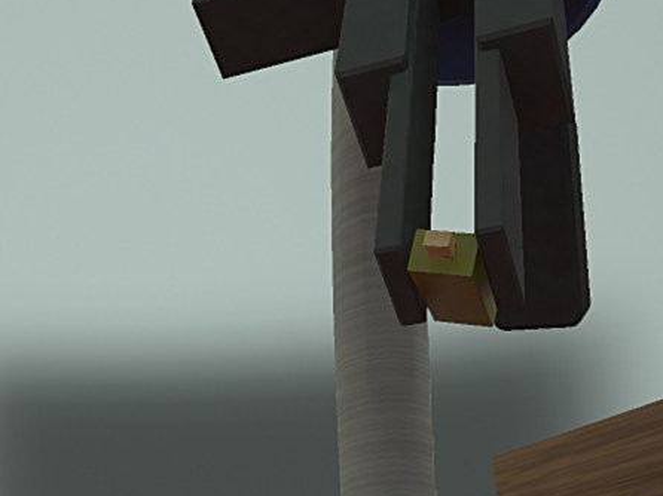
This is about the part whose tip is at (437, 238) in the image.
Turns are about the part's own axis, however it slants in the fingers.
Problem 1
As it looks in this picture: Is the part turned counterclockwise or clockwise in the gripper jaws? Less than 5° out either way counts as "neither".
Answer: Clockwise
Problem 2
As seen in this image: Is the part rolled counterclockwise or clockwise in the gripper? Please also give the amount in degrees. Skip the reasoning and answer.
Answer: Clockwise, 16°
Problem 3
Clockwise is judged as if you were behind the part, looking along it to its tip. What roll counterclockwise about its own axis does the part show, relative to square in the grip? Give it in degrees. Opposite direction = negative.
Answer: +16
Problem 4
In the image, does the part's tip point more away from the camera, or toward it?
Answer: Toward
